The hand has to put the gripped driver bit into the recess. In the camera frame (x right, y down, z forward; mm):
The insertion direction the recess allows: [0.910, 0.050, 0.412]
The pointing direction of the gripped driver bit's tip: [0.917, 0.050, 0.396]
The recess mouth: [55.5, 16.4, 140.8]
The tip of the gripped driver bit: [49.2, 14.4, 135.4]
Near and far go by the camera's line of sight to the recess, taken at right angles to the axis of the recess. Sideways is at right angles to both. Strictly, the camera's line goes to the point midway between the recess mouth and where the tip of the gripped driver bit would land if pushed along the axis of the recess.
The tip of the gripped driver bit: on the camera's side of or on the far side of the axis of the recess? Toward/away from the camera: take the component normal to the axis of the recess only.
Camera's side
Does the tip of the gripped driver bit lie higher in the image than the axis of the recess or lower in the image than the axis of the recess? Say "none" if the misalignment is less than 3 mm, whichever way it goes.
none
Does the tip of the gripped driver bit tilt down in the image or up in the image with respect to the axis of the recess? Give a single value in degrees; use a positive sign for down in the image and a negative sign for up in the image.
0
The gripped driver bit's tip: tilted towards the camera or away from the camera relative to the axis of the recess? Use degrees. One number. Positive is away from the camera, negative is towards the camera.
-1
